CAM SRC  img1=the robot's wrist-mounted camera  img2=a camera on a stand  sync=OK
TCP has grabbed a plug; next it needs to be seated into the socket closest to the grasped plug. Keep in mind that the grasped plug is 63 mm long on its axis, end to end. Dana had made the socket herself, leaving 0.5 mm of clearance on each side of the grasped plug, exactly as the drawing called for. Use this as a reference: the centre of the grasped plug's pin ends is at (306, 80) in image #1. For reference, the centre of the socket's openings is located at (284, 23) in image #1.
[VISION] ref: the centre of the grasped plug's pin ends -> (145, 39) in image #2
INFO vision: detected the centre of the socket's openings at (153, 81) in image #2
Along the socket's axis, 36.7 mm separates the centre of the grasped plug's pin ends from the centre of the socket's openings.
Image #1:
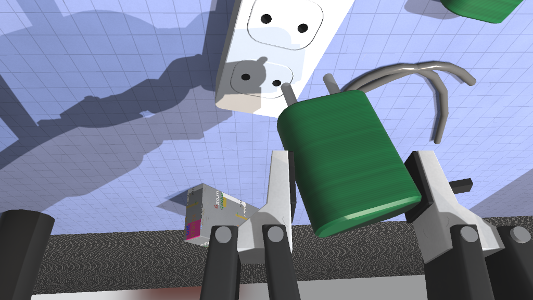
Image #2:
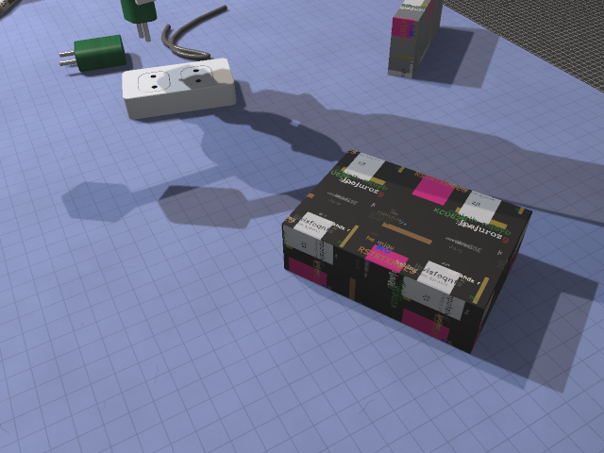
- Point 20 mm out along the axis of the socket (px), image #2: (149, 61)
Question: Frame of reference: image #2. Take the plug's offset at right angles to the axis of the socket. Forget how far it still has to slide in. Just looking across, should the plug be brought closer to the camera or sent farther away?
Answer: closer
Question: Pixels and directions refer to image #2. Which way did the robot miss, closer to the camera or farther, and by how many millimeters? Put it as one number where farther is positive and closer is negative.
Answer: +6 mm
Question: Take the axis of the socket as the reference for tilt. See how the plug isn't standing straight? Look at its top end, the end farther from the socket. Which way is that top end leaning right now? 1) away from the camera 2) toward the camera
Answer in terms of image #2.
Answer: 1
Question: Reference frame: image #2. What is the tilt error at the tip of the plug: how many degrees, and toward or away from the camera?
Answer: 14° toward the camera
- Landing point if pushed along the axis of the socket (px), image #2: (153, 78)
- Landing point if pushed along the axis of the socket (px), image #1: (297, 26)
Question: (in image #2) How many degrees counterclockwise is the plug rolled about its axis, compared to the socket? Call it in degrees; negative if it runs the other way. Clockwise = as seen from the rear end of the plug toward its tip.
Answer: 18
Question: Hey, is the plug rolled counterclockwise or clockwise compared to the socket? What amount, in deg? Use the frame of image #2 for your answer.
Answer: 18° counterclockwise
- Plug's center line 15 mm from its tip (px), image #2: (141, 21)
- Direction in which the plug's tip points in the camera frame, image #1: [-0.28, -0.85, 0.46]
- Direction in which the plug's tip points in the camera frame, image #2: [0.08, 0.86, 0.51]
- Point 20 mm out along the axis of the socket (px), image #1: (288, 51)
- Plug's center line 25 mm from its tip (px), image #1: (327, 128)
